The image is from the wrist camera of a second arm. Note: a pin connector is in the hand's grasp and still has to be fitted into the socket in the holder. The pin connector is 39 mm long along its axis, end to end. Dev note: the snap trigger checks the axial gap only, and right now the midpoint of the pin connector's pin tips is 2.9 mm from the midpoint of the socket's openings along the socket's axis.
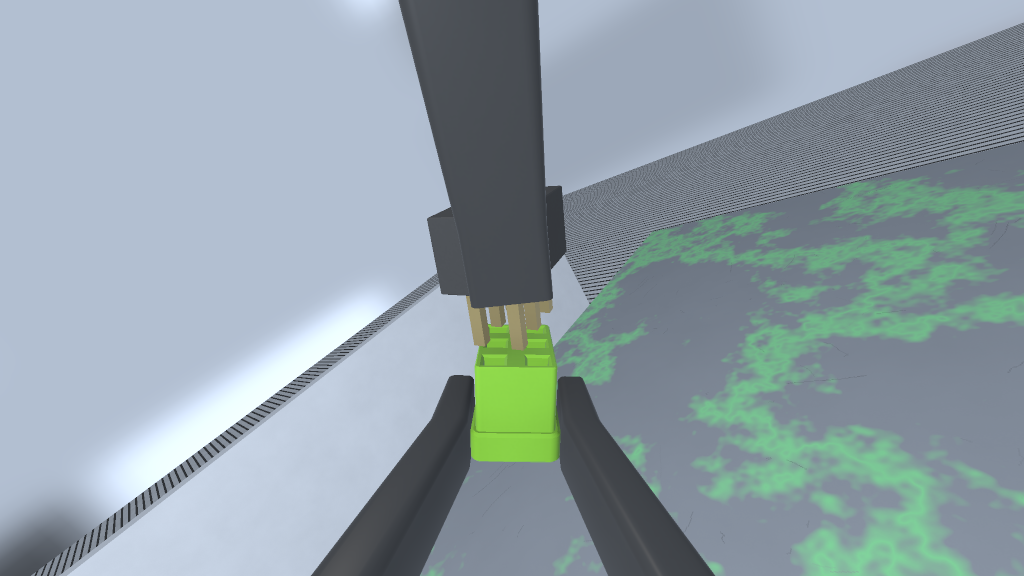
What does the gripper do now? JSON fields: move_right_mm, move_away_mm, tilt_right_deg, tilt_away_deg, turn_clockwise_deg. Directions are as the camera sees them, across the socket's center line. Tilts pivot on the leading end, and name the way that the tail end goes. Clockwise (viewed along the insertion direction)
{"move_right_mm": 0.1, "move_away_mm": -7.4, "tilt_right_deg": 7, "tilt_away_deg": 7, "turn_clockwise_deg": -22}
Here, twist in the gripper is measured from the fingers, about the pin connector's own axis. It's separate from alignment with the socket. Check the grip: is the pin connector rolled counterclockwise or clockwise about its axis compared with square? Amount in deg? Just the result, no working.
Clockwise, 22°
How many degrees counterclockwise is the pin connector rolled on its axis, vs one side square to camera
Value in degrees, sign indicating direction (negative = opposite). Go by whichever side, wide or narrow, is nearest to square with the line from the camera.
-25
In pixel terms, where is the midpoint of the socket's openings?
[516, 343]
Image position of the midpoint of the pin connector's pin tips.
[516, 325]
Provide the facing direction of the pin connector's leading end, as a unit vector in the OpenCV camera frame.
[0.12, 0.92, 0.37]
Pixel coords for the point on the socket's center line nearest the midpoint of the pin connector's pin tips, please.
[516, 334]
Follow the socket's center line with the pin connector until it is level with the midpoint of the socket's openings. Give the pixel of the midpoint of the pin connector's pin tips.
[516, 334]
